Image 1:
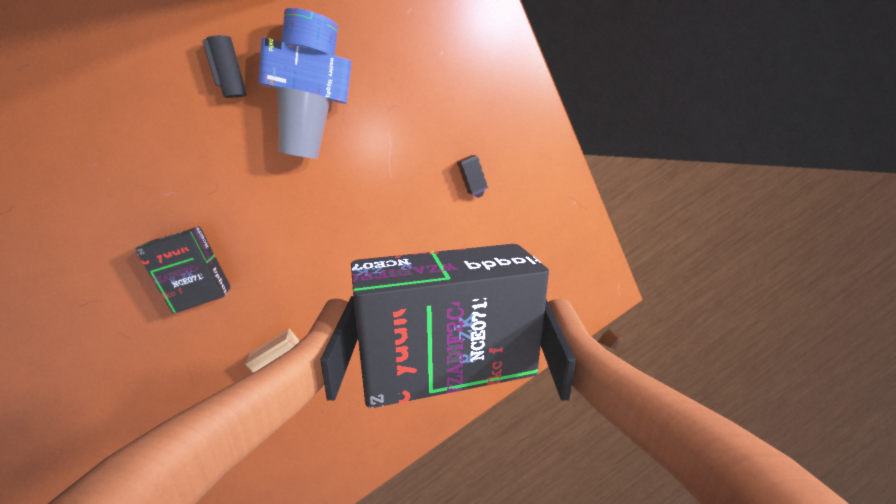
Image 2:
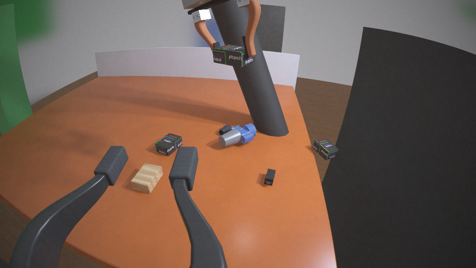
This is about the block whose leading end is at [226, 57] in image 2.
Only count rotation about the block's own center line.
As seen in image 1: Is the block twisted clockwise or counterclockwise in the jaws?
counterclockwise
